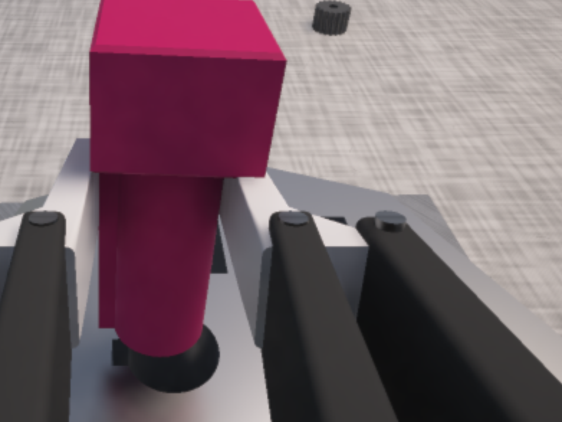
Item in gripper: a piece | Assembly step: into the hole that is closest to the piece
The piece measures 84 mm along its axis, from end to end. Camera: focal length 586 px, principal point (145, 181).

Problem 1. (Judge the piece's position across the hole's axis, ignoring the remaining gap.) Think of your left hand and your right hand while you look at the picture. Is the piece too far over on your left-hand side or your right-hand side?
It's too far over on the left-hand side.
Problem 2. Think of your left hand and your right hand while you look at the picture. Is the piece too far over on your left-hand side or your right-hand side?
It's too far over on the left-hand side.
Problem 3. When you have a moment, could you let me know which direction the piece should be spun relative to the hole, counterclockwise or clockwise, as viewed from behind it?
Counterclockwise
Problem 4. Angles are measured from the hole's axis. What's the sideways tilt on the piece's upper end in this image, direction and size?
Right, 2°
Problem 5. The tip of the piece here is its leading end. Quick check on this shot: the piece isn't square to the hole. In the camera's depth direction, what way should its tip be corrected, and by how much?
Away from the camera, 6°
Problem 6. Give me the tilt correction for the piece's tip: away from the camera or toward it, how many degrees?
Away from the camera, 6°
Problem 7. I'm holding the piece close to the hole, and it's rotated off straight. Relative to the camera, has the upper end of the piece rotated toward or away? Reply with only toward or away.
away
